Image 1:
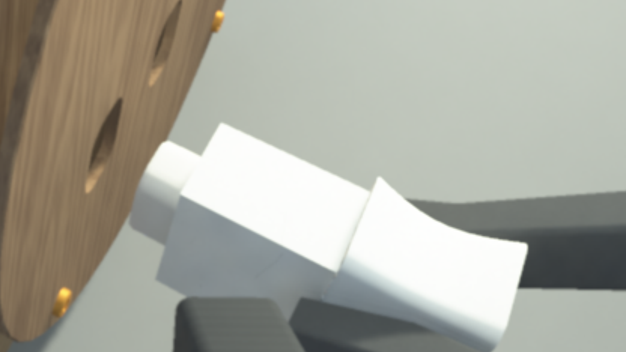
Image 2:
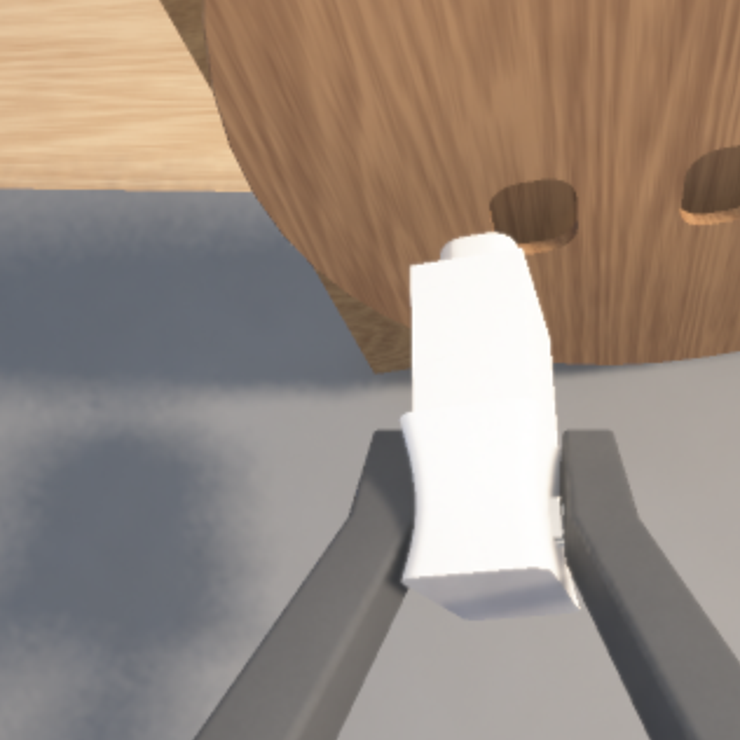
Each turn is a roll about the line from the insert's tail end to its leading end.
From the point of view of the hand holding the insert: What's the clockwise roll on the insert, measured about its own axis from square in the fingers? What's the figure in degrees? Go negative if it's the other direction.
-12
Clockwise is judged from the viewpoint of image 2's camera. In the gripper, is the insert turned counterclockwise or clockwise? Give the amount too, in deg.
Counterclockwise, 12 degrees
